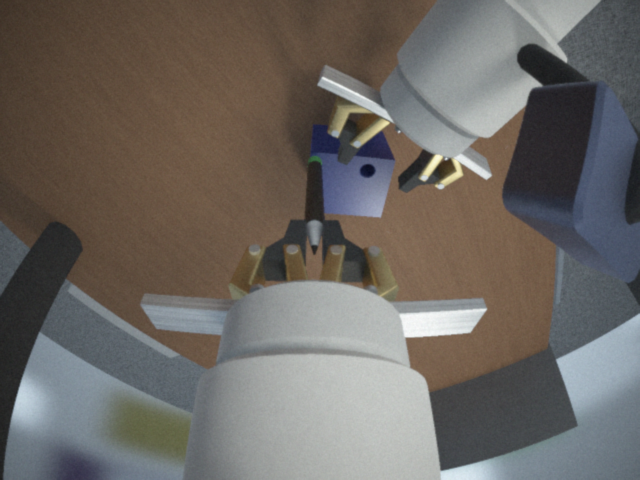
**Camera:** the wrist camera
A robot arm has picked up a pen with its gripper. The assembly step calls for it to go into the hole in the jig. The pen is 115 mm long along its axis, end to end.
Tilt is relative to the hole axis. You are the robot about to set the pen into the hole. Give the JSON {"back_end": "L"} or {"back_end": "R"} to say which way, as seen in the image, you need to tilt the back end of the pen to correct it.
{"back_end": "L"}
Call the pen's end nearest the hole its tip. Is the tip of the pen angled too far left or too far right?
Too far left
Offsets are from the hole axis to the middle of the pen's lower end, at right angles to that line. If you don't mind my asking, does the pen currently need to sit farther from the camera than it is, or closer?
farther
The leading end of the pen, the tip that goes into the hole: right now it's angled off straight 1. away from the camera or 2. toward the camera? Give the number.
1
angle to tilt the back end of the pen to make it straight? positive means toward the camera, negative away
-9.2°
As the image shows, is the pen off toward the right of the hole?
No
